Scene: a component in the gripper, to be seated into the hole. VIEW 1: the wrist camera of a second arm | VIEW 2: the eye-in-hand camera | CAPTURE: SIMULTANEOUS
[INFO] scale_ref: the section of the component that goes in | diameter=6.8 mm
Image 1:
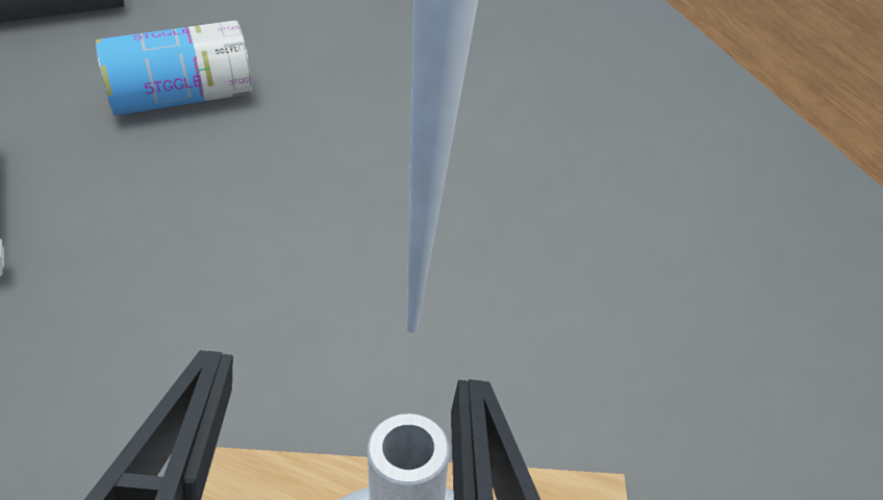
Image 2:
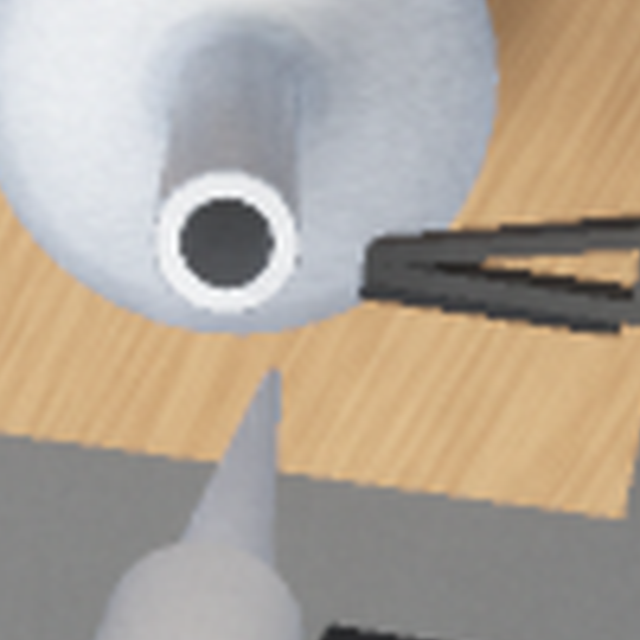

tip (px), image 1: (411, 328)
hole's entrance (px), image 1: (408, 446)
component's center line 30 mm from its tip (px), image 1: (433, 123)
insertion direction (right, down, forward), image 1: [-0.04, 0.71, 0.70]
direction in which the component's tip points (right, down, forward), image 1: [-0.09, 0.77, 0.64]
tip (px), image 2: (273, 376)
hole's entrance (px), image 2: (226, 243)
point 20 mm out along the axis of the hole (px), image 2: (222, 316)
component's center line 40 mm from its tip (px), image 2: (223, 561)
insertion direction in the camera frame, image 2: [-0.04, -0.41, 0.91]
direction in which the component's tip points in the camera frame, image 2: [0.03, -0.35, 0.94]
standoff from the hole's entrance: 33.5 mm
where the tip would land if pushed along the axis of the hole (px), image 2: (273, 246)
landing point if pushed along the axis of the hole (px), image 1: (408, 469)
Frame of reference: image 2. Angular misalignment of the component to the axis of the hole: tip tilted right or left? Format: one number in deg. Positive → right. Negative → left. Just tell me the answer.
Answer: 4
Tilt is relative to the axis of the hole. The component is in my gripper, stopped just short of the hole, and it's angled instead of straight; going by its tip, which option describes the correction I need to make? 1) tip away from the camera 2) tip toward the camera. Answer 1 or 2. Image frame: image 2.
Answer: 2
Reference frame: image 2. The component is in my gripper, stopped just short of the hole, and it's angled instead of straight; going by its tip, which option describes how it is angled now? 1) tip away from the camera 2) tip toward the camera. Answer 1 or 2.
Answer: 1
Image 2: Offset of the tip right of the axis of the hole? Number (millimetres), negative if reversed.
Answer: 4.1
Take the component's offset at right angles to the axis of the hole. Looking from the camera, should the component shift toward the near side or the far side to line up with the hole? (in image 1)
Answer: Far side
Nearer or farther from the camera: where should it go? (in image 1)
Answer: farther
